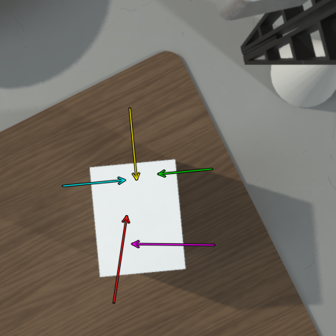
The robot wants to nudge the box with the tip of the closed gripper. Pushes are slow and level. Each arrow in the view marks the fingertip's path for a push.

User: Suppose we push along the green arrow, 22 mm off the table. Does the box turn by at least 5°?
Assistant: Yes.
